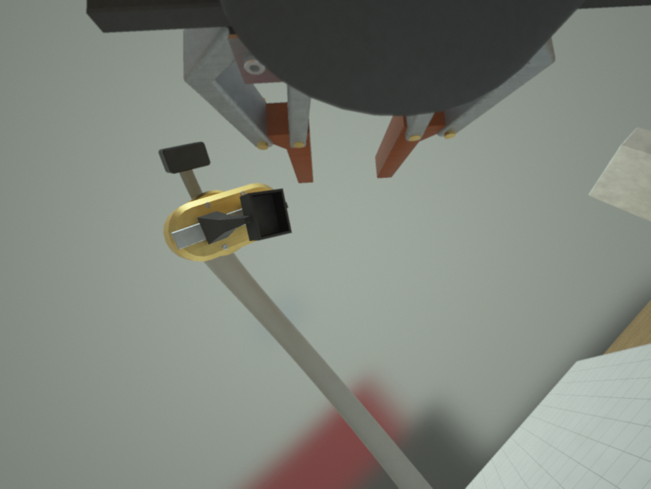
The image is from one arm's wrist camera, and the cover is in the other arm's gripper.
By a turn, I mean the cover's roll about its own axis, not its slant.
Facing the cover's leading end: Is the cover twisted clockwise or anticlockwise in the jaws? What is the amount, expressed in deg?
9° clockwise
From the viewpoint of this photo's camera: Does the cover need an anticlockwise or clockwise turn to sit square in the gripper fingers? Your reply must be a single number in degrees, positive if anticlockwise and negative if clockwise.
+9
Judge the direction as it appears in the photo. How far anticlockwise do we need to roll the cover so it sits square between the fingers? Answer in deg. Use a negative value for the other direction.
+9
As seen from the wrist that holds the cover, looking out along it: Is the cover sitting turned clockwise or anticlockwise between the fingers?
Anticlockwise
